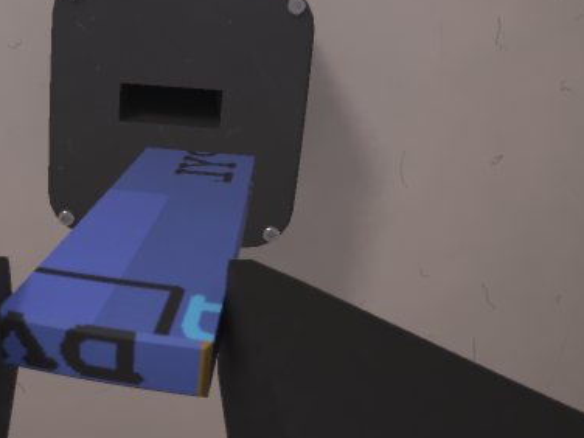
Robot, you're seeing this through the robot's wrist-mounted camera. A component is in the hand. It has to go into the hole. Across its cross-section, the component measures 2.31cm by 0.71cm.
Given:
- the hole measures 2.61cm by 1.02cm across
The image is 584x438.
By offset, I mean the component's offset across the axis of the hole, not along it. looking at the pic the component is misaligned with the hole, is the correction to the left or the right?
to the left

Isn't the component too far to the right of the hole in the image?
Yes

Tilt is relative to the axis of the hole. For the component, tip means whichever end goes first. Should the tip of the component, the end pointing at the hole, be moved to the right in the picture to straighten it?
No

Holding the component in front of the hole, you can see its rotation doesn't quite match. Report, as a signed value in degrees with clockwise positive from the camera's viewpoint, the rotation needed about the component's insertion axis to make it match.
+2 degrees

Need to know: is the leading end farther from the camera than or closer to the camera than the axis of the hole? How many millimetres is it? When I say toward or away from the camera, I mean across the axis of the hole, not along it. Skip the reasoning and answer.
farther, 5.0 mm

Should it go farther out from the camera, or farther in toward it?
Farther in toward the camera, 5.0 mm.

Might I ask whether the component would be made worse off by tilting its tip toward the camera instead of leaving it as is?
No

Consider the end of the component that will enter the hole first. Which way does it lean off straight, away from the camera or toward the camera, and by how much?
Away from the camera, 5°
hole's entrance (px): (170, 105)
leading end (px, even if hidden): (199, 167)
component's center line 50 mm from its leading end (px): (154, 256)
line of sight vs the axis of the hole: 15 degrees
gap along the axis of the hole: 29.5 mm
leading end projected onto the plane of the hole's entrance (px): (200, 127)
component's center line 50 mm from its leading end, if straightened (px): (198, 286)
